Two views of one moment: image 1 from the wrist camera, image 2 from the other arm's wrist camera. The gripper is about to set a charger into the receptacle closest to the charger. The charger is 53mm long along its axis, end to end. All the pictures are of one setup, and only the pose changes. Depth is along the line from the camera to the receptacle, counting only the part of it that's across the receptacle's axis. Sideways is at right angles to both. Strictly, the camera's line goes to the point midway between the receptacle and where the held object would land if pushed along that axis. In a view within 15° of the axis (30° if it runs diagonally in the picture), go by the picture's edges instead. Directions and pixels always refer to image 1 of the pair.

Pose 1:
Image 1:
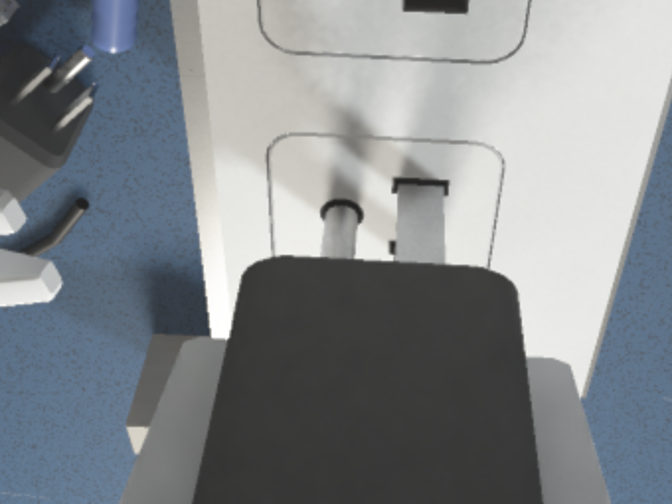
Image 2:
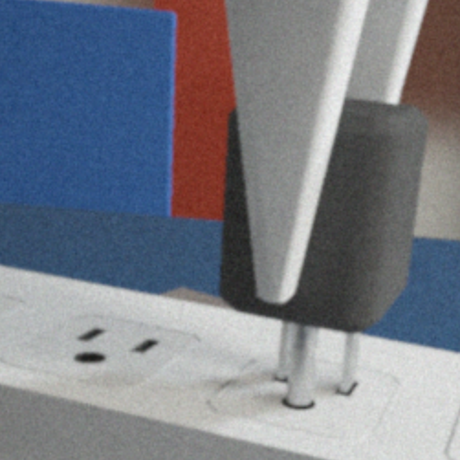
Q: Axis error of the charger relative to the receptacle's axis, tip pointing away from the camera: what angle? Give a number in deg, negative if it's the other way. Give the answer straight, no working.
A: 0
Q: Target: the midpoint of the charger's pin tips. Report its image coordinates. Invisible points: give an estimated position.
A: [382, 217]
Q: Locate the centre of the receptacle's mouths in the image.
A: [382, 216]

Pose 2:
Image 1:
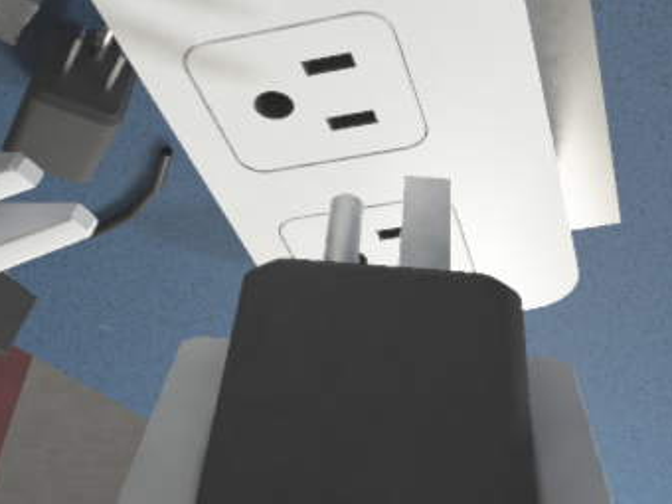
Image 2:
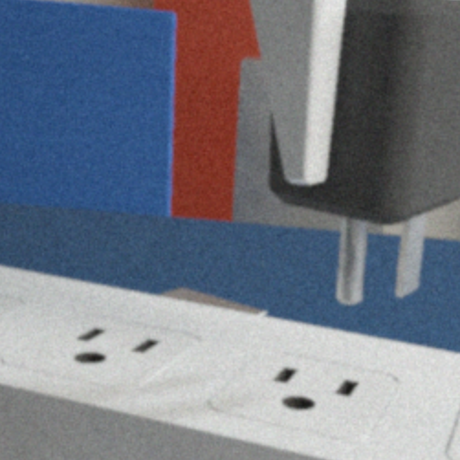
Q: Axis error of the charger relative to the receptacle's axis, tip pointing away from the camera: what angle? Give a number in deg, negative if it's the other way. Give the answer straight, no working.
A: 0
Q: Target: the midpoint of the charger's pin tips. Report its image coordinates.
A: [388, 204]
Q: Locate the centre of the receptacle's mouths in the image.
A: [309, 99]

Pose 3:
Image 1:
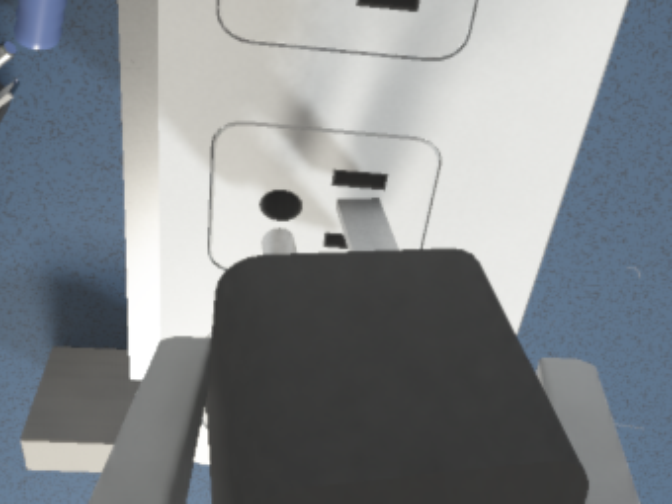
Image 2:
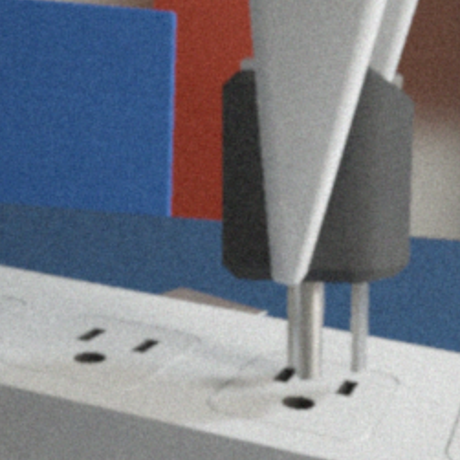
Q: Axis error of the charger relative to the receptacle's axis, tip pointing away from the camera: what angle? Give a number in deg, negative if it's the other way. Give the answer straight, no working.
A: +7
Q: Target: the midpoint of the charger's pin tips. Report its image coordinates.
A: [317, 237]
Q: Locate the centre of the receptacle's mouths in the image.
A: [320, 208]

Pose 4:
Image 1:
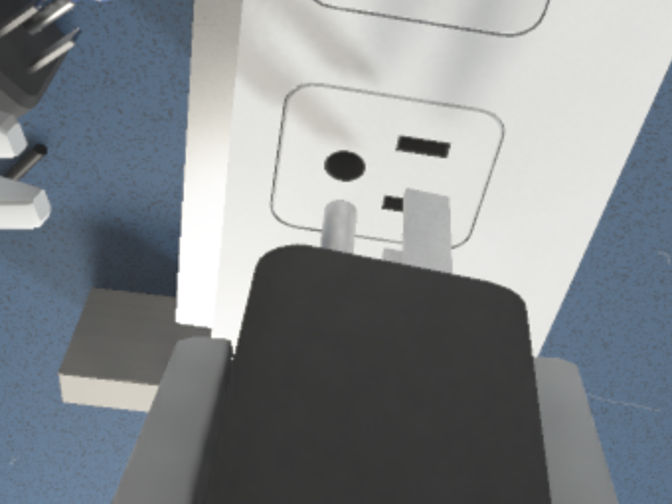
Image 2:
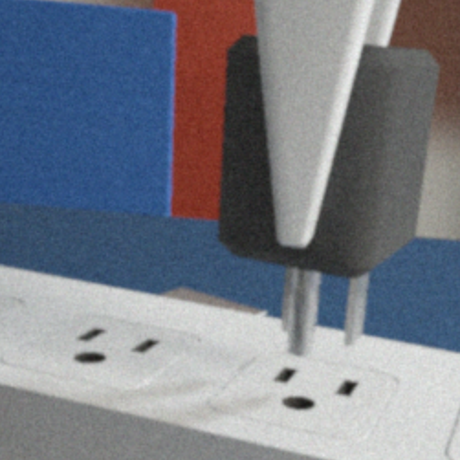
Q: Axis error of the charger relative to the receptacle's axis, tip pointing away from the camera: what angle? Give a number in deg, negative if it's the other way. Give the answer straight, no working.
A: 0
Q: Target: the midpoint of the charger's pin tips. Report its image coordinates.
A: [380, 217]
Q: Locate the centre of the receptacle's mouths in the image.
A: [382, 172]

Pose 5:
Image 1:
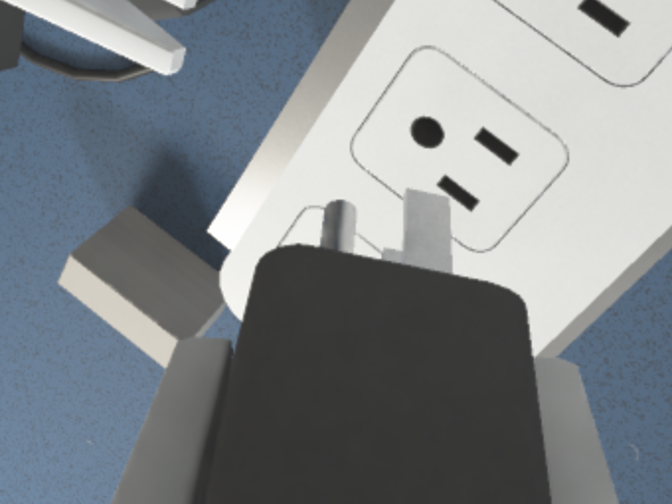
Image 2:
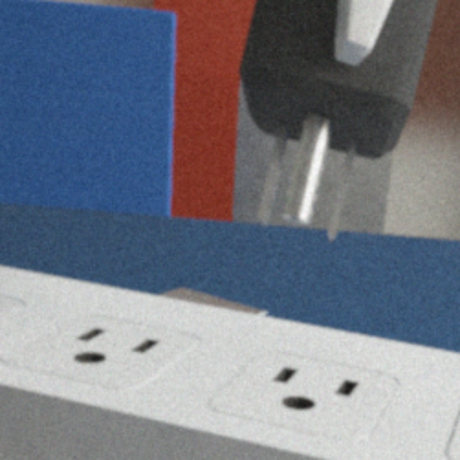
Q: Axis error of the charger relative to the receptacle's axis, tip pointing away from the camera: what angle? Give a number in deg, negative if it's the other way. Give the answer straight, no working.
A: -3
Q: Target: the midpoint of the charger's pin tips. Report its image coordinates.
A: [380, 217]
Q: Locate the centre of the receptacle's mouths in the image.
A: [453, 152]
